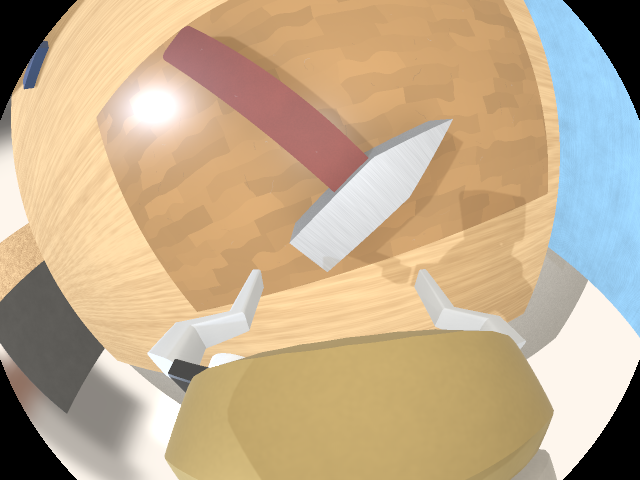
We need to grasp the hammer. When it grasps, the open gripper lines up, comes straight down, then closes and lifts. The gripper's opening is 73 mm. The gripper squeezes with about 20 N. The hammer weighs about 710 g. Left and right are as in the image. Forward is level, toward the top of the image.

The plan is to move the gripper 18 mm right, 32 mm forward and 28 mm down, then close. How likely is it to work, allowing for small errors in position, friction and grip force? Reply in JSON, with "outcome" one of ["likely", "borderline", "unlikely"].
{"outcome": "unlikely"}

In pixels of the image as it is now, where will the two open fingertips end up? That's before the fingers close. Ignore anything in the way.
[303, 194] and [436, 199]
